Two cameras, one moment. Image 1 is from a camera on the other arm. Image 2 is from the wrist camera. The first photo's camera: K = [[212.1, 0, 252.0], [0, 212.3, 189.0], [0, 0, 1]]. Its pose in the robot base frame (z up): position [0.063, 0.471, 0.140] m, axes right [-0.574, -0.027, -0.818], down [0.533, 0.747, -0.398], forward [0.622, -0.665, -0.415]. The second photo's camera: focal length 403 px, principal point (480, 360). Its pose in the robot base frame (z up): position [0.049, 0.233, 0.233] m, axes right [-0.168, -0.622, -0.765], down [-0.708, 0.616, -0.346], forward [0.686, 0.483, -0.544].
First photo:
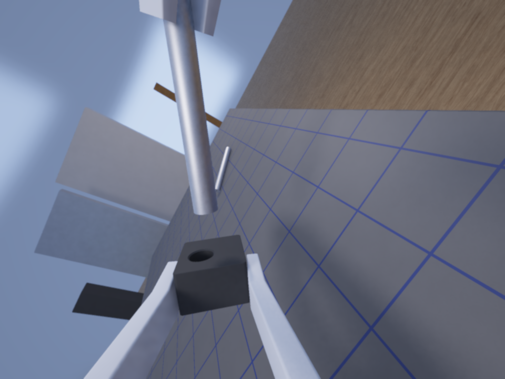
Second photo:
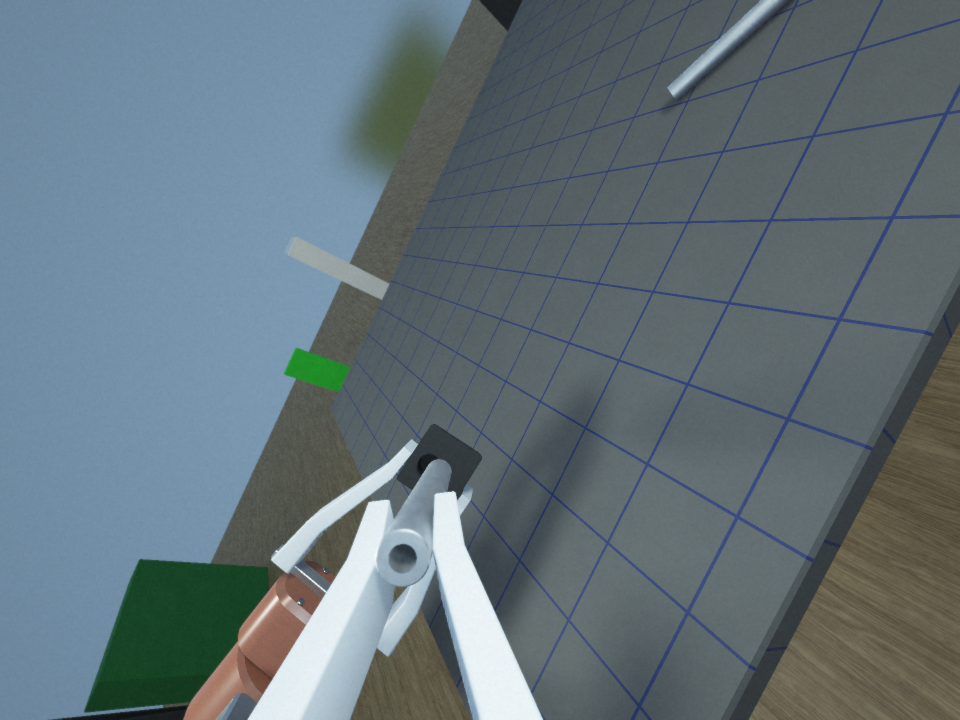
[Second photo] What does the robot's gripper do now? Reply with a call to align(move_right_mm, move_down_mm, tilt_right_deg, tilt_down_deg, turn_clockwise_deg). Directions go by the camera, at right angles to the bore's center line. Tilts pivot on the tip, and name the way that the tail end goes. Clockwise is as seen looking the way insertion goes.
align(-7.2, -0.2, 2, -3, 0)
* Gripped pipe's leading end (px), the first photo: (206, 210)
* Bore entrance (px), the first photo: (201, 255)
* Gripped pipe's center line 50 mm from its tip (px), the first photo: (193, 123)
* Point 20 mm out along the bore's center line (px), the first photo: (196, 223)
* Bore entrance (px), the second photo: (429, 466)
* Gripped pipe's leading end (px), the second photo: (438, 472)
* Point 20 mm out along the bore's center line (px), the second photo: (426, 470)
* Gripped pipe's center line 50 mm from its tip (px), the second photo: (430, 491)
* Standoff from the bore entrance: 26.0 mm
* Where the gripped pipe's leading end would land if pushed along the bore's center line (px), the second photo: (440, 467)
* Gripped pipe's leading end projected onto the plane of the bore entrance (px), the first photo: (211, 250)
